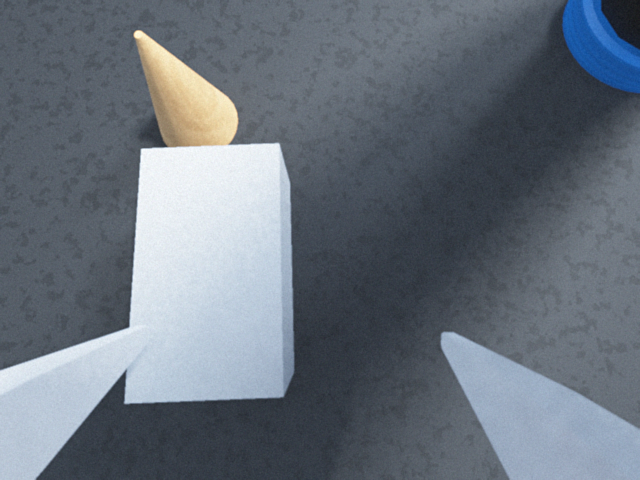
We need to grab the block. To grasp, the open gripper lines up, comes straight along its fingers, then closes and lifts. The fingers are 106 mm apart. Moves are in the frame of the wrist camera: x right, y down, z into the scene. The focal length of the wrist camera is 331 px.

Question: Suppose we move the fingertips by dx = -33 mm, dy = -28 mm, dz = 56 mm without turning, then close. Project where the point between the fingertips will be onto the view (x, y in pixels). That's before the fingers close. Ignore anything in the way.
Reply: (240, 251)

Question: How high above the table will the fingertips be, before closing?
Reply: 13 mm

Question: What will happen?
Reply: It's held firmly, and lifts cleanly.
